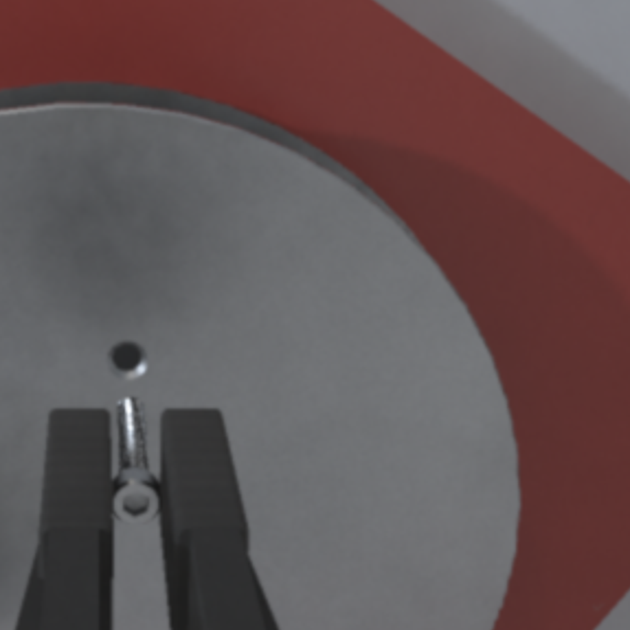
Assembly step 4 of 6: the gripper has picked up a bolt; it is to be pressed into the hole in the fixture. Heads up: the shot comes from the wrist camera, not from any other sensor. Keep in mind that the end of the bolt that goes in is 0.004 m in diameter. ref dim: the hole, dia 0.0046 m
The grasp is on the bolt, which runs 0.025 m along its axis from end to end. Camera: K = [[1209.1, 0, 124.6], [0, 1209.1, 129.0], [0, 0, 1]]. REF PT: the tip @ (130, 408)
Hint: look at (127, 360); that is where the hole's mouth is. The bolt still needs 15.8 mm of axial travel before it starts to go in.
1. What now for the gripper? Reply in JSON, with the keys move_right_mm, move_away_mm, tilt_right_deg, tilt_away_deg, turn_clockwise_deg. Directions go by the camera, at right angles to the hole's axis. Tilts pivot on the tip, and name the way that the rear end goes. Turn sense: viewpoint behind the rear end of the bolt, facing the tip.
{"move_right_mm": -0.1, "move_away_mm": -0.1, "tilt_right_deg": 0, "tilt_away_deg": 0, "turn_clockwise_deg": 0}
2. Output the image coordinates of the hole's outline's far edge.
(128, 374)
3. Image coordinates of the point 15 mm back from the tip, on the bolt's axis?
(133, 462)
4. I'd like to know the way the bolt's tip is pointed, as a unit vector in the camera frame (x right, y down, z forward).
[-0.02, -0.24, 0.97]
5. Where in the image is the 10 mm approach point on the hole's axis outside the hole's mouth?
(128, 389)
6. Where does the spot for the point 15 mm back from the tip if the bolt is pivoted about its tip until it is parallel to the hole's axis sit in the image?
(133, 462)
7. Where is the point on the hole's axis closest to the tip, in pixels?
(130, 408)
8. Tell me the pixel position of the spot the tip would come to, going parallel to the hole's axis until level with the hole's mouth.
(127, 360)
